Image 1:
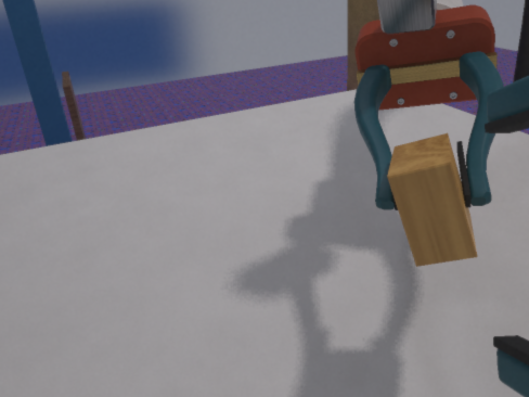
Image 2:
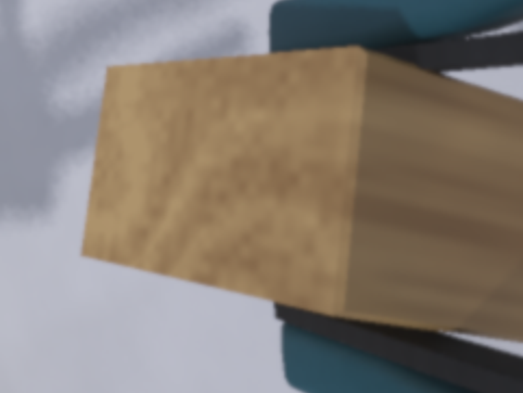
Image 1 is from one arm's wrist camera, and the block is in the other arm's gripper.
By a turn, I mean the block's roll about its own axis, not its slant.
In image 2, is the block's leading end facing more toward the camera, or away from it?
away
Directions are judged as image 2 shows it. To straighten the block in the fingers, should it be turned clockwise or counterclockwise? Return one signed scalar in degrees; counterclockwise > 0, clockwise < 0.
11
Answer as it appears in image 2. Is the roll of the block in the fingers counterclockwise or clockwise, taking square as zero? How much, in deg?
11 degrees clockwise
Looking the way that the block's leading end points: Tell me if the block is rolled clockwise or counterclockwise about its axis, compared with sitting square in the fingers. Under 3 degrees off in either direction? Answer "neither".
clockwise
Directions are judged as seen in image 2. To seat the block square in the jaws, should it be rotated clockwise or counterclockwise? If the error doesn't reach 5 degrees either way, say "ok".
counterclockwise
